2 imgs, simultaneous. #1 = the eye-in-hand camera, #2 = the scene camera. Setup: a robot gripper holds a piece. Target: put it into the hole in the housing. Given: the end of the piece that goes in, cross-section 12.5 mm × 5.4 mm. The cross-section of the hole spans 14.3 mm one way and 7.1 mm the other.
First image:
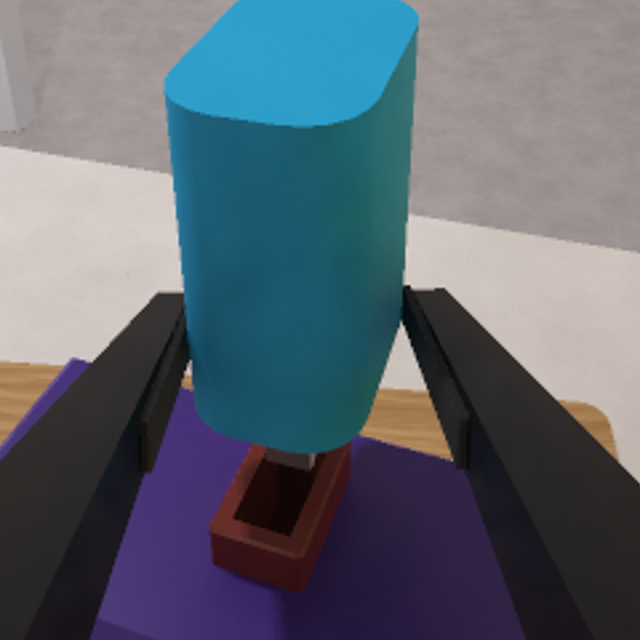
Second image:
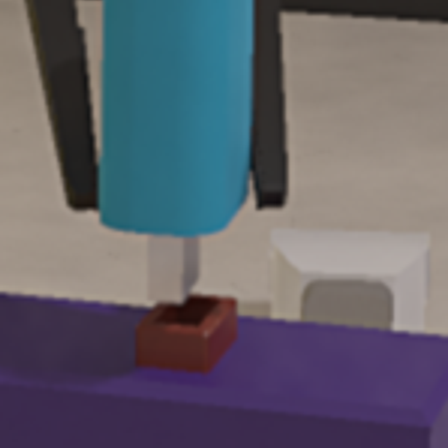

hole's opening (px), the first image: [283, 479]
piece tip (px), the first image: [304, 428]
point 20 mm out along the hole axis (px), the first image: [279, 354]
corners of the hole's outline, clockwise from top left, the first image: [277, 429], [330, 444], [290, 536], [231, 518]
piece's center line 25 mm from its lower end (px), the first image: [301, 262]
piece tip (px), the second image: [173, 290]
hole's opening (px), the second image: [187, 310]
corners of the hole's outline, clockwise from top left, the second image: [176, 295], [222, 299], [198, 327], [152, 322]
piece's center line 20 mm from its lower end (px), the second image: [175, 159]
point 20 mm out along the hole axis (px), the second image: [189, 181]
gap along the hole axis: 4 mm
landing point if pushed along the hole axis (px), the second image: [172, 319]
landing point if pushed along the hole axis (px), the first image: [304, 454]
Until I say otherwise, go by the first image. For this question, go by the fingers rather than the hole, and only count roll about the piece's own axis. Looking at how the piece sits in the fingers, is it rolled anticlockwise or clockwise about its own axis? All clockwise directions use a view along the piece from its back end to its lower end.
clockwise
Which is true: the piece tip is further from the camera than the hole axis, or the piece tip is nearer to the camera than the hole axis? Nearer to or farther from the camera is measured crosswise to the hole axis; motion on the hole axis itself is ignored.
further
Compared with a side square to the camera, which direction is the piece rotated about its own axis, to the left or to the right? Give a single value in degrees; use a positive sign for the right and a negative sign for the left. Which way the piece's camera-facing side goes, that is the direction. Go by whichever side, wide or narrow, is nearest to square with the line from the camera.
-18
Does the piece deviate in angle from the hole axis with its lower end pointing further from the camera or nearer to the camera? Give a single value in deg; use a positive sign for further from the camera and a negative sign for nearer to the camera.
0
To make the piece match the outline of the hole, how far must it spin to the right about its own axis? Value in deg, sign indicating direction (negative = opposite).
-2
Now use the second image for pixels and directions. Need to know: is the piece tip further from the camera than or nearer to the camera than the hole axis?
nearer
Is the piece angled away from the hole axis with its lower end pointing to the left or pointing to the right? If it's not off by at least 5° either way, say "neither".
neither
